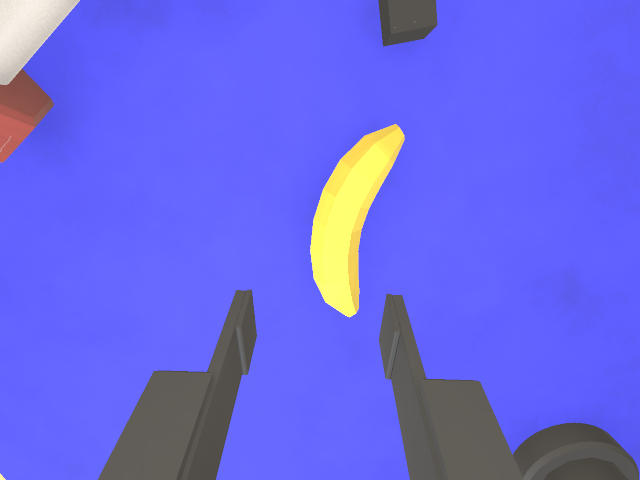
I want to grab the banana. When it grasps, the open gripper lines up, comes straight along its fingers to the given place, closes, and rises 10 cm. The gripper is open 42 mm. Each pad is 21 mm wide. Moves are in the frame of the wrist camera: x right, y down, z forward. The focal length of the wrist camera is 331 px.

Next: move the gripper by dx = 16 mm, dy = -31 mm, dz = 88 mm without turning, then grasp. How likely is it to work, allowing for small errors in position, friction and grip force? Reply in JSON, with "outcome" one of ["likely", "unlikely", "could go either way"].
{"outcome": "could go either way"}
